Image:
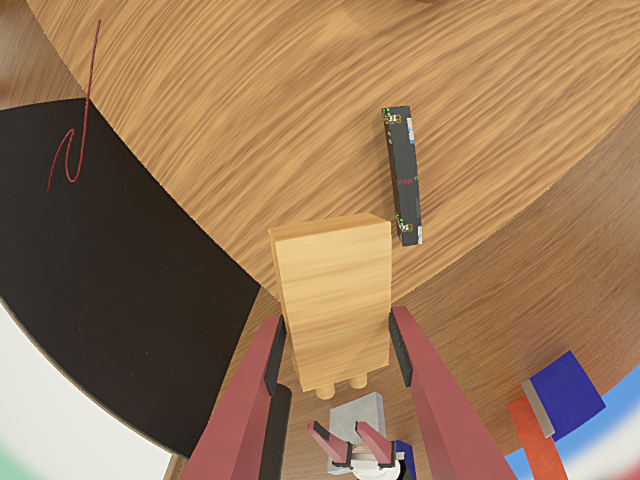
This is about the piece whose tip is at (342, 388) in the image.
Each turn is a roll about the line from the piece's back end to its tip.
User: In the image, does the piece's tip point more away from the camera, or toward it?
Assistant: away
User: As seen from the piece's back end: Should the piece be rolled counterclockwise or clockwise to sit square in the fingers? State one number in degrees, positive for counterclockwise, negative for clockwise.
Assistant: -18.8
